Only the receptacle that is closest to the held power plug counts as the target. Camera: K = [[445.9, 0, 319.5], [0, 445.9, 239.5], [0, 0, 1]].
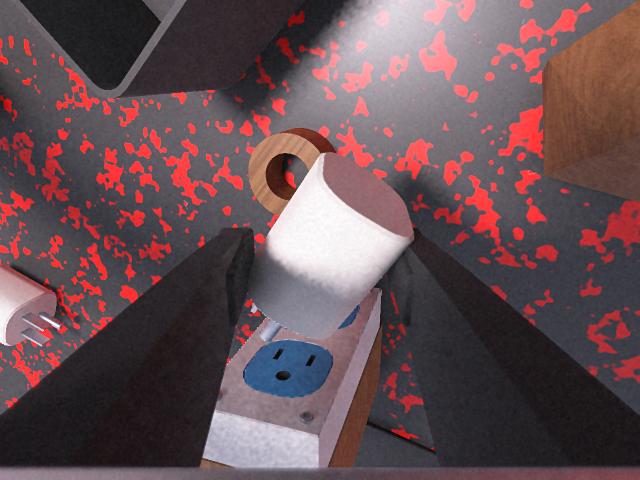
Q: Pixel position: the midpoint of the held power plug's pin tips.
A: x=267, y=325

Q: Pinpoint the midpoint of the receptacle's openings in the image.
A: x=289, y=365

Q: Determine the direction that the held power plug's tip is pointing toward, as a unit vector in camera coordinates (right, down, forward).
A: [-0.53, 0.73, 0.44]

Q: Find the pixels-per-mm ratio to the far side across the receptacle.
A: 1.7

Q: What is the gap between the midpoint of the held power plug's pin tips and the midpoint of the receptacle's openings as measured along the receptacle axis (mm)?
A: 18

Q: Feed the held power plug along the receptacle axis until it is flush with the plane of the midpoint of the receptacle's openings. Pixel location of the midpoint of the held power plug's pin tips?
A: x=269, y=369

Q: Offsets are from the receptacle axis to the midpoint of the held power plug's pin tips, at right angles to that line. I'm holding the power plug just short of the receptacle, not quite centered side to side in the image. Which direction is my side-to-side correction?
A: Rightward.

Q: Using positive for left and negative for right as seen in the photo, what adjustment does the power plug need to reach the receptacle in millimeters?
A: -7 mm

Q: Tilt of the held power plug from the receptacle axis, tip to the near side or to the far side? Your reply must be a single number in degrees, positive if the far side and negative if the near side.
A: 13.7

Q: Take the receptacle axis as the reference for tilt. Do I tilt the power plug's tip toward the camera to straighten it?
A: Yes.

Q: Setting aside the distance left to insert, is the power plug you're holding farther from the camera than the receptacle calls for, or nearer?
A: Nearer

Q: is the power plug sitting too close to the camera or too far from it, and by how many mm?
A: too close to the camera, 2 mm

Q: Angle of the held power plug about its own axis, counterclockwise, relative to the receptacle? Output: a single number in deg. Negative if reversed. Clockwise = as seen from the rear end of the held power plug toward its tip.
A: 18.0

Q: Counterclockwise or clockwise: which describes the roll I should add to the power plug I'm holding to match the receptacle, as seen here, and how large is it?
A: Clockwise, 18.0°.

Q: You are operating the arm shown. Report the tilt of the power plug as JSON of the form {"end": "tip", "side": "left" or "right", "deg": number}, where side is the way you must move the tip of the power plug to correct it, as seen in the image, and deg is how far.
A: {"end": "tip", "side": "right", "deg": 30.9}

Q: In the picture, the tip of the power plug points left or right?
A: left
